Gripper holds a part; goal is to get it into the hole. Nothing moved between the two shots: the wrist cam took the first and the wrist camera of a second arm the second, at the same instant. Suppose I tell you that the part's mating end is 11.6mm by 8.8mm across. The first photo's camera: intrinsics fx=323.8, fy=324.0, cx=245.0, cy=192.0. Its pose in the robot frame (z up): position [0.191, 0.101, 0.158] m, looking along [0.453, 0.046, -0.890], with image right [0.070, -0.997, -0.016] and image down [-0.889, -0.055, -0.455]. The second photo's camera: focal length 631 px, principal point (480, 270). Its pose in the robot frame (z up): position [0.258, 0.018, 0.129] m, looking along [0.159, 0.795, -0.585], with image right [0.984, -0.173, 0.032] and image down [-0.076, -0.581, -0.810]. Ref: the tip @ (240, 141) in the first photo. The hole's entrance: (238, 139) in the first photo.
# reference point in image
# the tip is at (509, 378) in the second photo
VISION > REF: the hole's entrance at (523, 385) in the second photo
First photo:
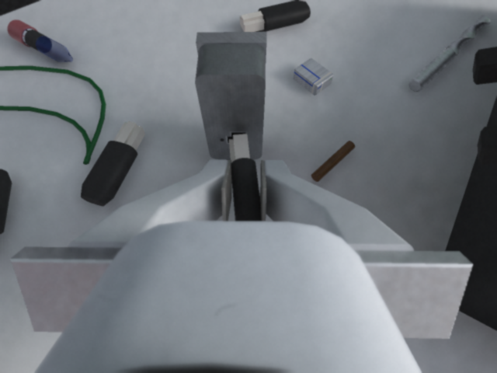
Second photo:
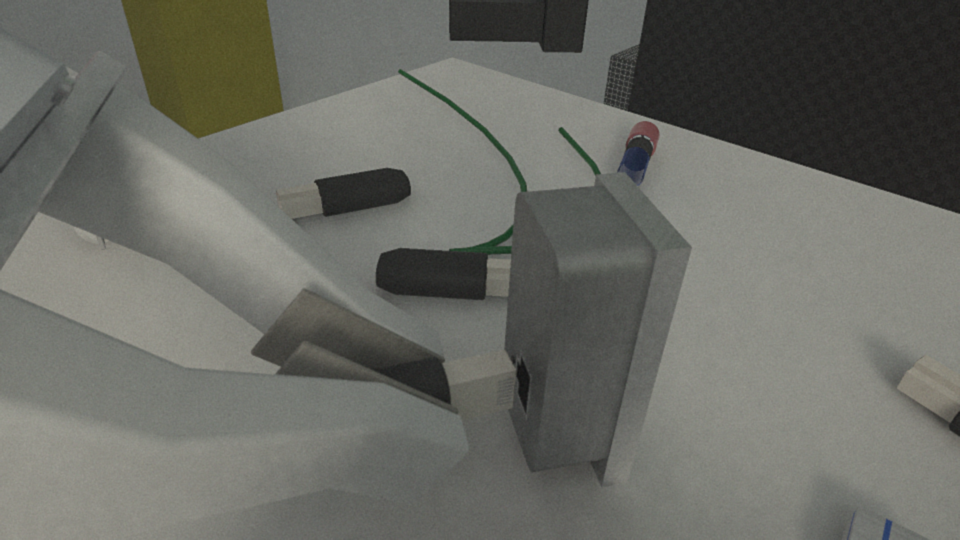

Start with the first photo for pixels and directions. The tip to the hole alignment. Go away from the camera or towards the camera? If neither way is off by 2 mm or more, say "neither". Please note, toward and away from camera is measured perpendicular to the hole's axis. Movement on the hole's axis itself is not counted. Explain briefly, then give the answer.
The first photo: tip at (240, 141), hole at (238, 139)
The second photo: tip at (509, 378), hole at (523, 385)
Let g be the gap along the axis, d the offset away from the first photo's camera, and s the offset to the right in the first photo
s ≈ 0.7 mm
In the first photo it looks 0.8 mm out along the axis: 0.81 g + 0.59 d = 0.8
In the second photo it looks -1.9 mm across the axis (down is positive): 0.63 d + 0.77 s = -1.9
Solving: g = 3.8 mm, d = -3.9 mm
Final answer: Away
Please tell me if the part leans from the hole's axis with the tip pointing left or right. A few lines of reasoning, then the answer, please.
Tip at (240, 141)
30 mm back along its center line: (246, 196)
If it were straight, that would be at (238, 196)
The difference has a component of 7.4 px right
At about 2.24 px/mm, that's 7.4 / 2.24 = 3.3 mm
Its tail end leans asin(3.3 / 30) = 6° that way, so its tip points left
Final answer: Left
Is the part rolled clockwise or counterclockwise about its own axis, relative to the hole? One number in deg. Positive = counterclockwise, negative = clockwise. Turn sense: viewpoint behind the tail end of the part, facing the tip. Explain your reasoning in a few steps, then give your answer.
Across its tip, its midline runs from (231, 142) to (249, 140)
Matched to the hole, that would run from (231, 142) to (249, 140)
So it's rolled about 0°
Final answer: 0
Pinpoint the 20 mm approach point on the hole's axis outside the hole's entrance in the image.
(237, 174)
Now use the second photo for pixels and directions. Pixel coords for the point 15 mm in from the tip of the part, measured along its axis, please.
(443, 394)
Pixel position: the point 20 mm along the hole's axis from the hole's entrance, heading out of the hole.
(435, 398)
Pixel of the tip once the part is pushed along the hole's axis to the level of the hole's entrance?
(526, 376)
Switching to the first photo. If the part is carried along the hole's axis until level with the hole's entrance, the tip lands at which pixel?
(240, 134)
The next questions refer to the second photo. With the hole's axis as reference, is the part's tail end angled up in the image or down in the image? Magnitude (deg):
Down, 5 degrees
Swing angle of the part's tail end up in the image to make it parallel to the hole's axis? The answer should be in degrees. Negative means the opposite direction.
5
